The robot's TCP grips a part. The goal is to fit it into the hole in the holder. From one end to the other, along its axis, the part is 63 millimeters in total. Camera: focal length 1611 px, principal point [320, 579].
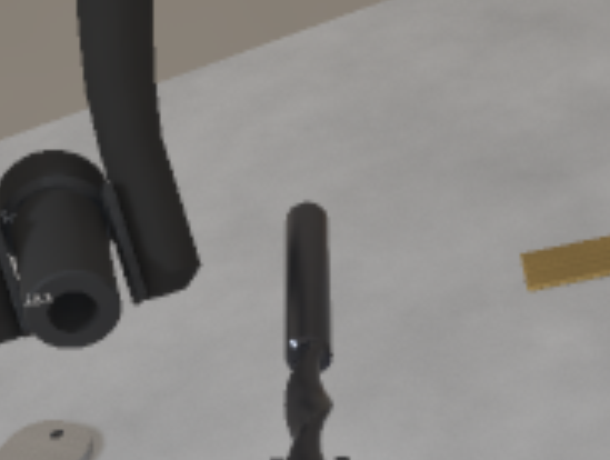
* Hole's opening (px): [73, 312]
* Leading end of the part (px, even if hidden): [306, 219]
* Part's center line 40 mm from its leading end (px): [309, 428]
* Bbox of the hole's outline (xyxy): [47, 291, 98, 332]
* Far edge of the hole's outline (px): [79, 331]
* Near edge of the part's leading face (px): [304, 204]
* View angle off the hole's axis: 37.8°
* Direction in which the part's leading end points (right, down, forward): [-0.01, -0.66, 0.75]
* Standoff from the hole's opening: 3 mm
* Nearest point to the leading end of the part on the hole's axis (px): [76, 329]
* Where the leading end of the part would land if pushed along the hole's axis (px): [301, 202]
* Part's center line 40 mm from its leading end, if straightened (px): [390, 457]

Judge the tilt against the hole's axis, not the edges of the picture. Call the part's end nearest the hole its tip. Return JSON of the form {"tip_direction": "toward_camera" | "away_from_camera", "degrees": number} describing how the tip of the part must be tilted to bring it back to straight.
{"tip_direction": "toward_camera", "degrees": 7.9}

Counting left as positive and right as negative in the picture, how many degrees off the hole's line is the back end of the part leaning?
10.3°

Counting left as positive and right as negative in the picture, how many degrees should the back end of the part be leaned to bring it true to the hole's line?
-10.3°

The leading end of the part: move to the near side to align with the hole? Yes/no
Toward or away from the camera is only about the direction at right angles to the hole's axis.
No

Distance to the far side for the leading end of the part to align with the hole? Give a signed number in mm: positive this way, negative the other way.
+7
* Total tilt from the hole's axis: 12.9°
